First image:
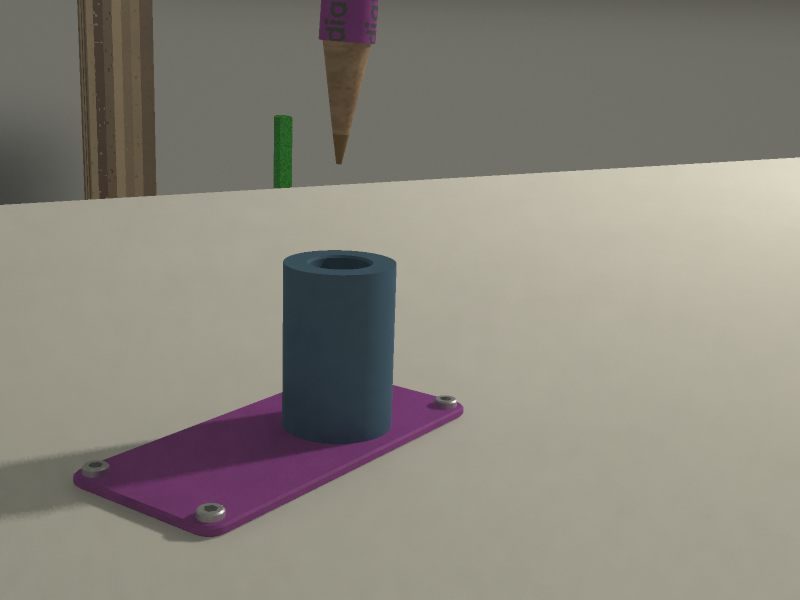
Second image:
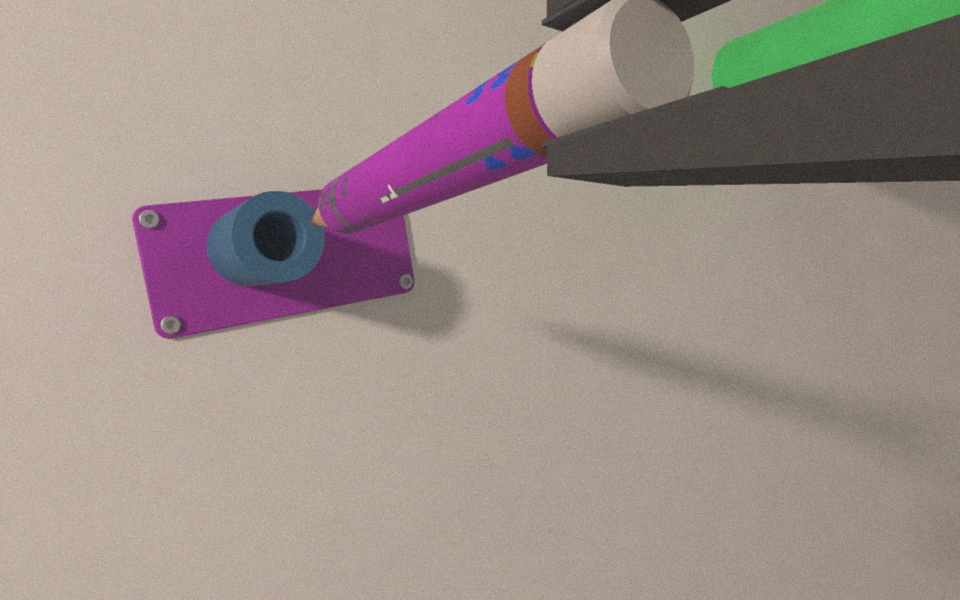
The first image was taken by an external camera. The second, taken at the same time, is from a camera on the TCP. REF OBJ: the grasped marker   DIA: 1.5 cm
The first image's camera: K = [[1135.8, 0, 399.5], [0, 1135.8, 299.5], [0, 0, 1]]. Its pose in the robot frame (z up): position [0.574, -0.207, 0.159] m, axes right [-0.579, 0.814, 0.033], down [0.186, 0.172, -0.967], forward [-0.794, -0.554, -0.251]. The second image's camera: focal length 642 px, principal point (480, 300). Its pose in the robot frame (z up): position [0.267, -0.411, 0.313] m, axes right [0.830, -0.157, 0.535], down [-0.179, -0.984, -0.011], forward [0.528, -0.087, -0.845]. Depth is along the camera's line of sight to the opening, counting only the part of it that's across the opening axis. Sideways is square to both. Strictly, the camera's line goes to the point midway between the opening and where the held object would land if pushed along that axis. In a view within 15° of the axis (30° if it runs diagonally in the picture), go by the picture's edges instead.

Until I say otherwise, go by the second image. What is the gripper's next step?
Swing the grasped marker's tail end 2.4° farther from the camera, pivoting on its leading end. Move the grasped marker 1 mm down in the image and 4 mm closer to the camera. Then slide it straight in.
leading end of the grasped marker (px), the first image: (338, 164)
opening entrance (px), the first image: (340, 262)
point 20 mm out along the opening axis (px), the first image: (341, 190)
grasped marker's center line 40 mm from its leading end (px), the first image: (349, 11)
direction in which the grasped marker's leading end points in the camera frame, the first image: [-0.08, 0.97, 0.23]
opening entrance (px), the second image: (279, 236)
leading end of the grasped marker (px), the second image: (313, 221)
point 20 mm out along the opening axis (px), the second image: (296, 230)
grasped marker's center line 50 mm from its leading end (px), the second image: (368, 195)
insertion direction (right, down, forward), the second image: [-0.54, 0.01, 0.84]
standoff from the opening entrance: 28 mm
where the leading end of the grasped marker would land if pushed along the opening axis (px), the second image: (288, 231)
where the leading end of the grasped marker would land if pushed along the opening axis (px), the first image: (336, 264)
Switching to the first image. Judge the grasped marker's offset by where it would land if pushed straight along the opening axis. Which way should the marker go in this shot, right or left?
It should go right.
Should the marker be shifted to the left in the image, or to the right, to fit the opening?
It should be shifted to the right.
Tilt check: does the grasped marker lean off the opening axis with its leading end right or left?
left
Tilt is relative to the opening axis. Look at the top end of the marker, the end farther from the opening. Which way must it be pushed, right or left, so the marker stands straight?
Left
